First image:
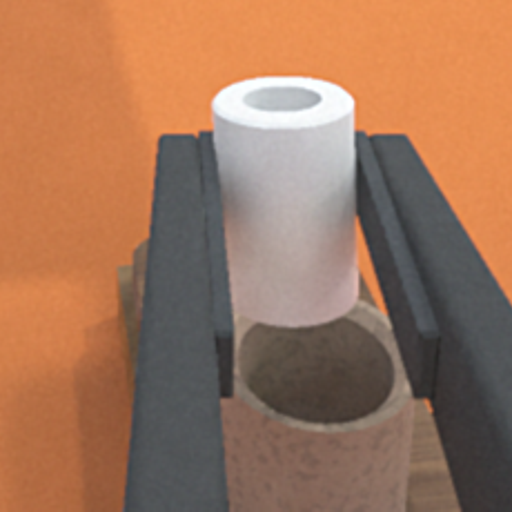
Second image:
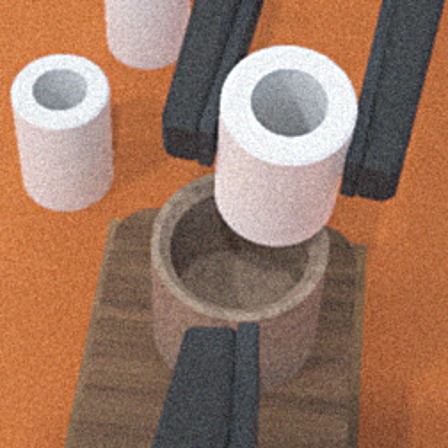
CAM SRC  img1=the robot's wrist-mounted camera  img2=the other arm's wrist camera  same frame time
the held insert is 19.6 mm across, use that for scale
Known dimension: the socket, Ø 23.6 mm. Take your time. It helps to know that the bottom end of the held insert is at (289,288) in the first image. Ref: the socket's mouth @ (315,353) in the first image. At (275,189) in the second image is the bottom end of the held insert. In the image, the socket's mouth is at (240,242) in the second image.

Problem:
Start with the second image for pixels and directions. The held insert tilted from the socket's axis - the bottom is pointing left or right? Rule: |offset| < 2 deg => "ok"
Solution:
ok

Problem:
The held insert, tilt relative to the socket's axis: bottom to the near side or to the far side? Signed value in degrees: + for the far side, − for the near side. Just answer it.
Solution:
+9.8

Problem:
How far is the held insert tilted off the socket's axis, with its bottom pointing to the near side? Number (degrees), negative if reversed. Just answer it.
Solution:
-9.8

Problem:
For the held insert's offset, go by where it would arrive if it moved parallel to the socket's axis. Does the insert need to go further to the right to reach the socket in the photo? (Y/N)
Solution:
N

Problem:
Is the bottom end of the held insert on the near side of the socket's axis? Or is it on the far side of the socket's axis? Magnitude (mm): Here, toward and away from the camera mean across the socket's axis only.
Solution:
1.6 mm to the far side

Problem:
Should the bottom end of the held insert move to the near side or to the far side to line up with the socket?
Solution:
near side
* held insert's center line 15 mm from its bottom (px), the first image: (285,191)
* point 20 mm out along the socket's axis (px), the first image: (321,241)
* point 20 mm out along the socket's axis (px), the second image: (245,171)
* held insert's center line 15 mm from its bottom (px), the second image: (282,146)
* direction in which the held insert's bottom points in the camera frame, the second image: [-0.07, 0.53, 0.84]
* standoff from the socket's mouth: 13.6 mm
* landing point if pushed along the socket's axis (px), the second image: (270,236)
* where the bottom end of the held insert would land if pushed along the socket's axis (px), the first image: (286,364)

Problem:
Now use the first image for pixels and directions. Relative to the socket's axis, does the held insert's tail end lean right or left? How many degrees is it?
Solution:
4.4 deg left

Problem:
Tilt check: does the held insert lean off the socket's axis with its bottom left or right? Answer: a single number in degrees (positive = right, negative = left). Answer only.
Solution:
+4.4

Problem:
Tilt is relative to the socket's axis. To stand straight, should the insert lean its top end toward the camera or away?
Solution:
toward

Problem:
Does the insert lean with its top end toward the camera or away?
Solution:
away
